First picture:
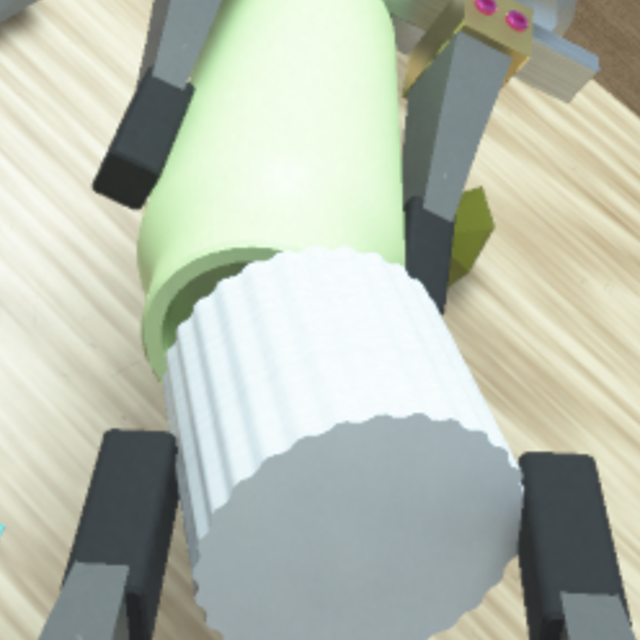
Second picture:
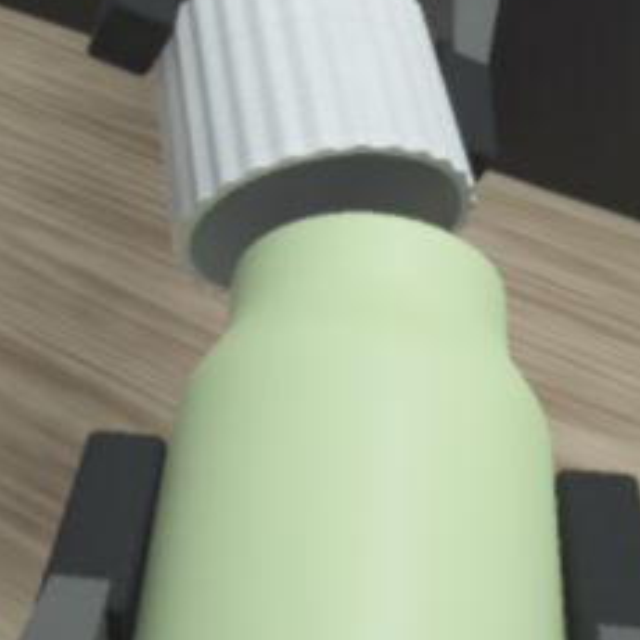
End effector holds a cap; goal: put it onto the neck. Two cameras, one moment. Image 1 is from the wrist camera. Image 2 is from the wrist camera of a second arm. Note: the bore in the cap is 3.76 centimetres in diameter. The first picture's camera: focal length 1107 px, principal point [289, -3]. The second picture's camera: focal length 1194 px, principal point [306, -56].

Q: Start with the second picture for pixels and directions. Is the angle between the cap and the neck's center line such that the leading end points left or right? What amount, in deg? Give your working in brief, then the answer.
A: Leading end at [327, 230]
30 mm back along its center line: [290, 54]
If it were straight, that would be at [341, 67]
The difference has a component of 50.5 px left
At about 6.54 px/mm, that's 50.5 / 6.54 = 7.7 mm
Its tail end leans asin(7.7 / 30) = 15° that way, so its leading end points right
So: Right, 15°
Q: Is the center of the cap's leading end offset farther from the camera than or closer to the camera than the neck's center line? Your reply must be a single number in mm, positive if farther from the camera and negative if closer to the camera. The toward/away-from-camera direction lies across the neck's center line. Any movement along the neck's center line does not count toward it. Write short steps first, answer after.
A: The second picture: leading end at [327, 230], neck at [367, 291]
The first picture: leading end at [305, 365], neck at [258, 343]
Let g be the gap along the axis, d the offset away from the second picture's camera, and s the offset to the right in the second picture
s ≈ -6.0 mm
In the second picture it looks 7.5 mm out along the axis: 0.84 g - 0.54 d - 0.01 s = 7.5
In the first picture it looks 2.1 mm out along the axis: 0.65 g + 0.72 d - 0.25 s = 2.1
Solving: g = 5.9 mm, d = -4.5 mm
So: -4.5
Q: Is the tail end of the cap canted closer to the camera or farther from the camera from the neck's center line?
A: Closer
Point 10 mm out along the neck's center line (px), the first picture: [251, 390]
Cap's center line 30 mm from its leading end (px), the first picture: [361, 536]
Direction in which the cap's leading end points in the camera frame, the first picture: [-0.21, -0.39, 0.90]
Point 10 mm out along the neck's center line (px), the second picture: [371, 229]
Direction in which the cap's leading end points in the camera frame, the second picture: [0.17, 0.73, -0.66]
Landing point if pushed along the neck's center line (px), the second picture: [323, 268]
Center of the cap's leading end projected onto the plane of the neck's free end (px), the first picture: [307, 338]
